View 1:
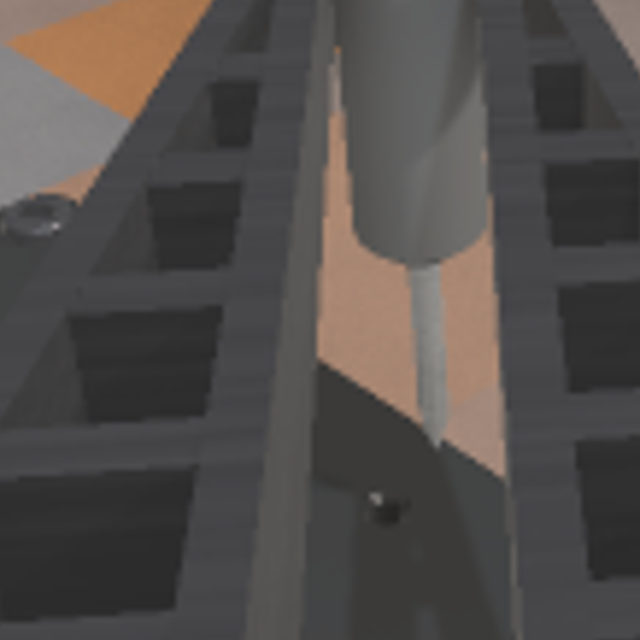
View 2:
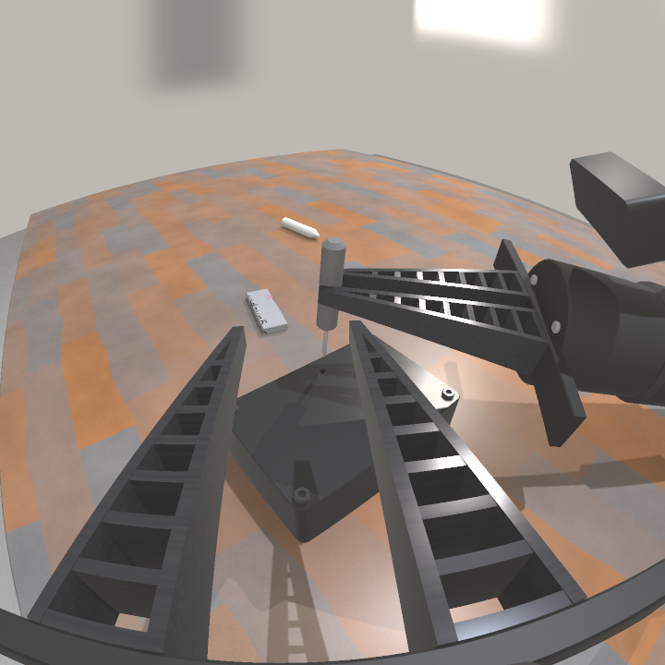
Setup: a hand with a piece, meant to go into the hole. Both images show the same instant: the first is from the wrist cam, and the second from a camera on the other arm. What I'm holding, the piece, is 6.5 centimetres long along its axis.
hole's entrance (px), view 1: (388, 507)
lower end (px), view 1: (436, 446)
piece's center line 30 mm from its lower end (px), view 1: (414, 123)
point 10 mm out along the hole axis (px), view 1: (393, 405)
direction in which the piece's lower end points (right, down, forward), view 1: [0.01, 0.87, 0.49]
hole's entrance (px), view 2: (322, 371)
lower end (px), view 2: (323, 357)
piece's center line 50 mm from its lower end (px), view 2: (331, 271)
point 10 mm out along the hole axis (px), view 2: (322, 355)
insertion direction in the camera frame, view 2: [-0.03, 0.81, 0.59]
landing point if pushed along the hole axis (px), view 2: (323, 366)
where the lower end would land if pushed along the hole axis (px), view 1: (432, 507)

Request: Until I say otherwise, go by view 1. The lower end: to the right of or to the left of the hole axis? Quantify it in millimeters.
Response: right, 3.4 mm

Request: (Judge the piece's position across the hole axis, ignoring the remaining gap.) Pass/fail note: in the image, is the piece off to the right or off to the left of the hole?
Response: Off to the right

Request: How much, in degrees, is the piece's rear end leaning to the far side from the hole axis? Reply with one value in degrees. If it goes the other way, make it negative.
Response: -4

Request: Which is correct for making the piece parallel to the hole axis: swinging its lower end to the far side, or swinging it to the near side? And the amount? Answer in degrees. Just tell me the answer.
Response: near side, 4 deg

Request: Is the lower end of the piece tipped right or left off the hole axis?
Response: right

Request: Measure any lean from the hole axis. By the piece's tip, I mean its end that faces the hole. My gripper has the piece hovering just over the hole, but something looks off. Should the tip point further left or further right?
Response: Further left.

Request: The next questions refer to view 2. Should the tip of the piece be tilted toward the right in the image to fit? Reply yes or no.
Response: yes

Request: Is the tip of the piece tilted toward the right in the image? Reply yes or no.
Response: no
